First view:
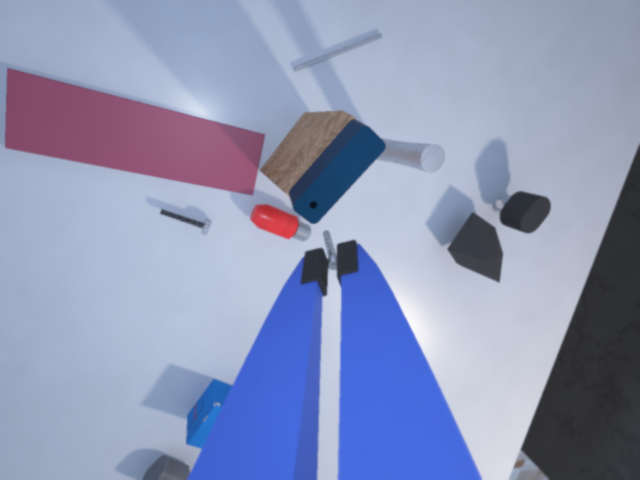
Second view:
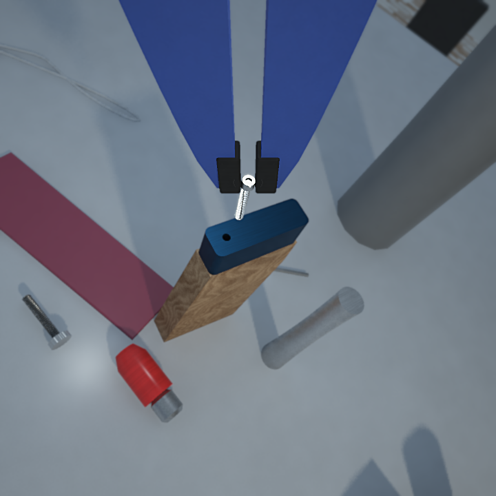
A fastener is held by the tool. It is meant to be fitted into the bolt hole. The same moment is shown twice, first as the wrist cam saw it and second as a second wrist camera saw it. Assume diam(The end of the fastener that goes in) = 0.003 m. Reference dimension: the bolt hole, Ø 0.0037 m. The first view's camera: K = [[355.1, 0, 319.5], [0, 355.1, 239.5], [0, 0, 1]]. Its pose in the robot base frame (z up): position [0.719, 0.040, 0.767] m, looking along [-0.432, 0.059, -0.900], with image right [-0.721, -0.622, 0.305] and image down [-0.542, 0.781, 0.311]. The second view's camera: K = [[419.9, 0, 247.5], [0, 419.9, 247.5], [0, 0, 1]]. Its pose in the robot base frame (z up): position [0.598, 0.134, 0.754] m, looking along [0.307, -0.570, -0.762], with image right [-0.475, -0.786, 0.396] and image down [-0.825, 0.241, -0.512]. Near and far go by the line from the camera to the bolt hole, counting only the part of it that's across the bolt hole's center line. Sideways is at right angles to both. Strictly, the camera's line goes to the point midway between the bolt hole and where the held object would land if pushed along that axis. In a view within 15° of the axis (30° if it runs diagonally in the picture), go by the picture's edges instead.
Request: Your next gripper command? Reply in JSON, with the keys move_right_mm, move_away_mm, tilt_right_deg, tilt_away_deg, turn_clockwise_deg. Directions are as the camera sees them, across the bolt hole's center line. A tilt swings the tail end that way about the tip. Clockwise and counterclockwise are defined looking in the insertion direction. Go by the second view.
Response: {"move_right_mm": -1.3, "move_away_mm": 3.4, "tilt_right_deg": 4, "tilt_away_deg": 3, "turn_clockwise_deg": 0}
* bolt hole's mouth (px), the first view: (313, 205)
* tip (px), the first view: (326, 233)
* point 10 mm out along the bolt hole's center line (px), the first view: (317, 213)
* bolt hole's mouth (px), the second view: (226, 237)
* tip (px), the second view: (238, 216)
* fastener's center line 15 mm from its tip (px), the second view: (245, 194)
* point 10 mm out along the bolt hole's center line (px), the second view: (231, 225)
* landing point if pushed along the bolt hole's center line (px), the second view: (226, 244)
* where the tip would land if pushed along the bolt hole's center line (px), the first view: (316, 211)
